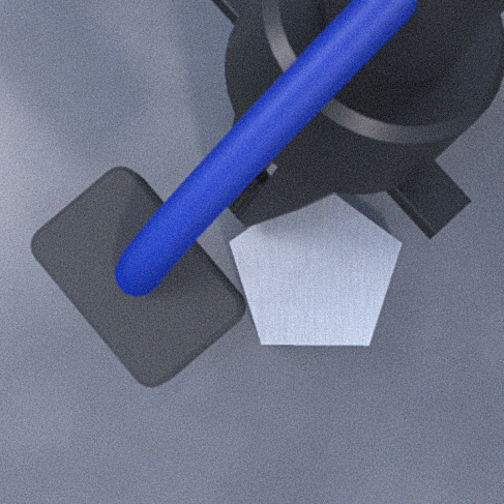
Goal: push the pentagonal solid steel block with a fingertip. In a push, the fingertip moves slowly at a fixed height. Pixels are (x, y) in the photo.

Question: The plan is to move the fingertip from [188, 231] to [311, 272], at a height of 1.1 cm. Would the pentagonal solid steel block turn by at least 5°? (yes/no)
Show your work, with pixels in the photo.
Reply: In the photo, it goes mostly right.
The center of mass is at [314, 271].
The push's line passes through the center of mass.
Pushing right, through the center of mass, slides it with almost no turn.
Answer: no
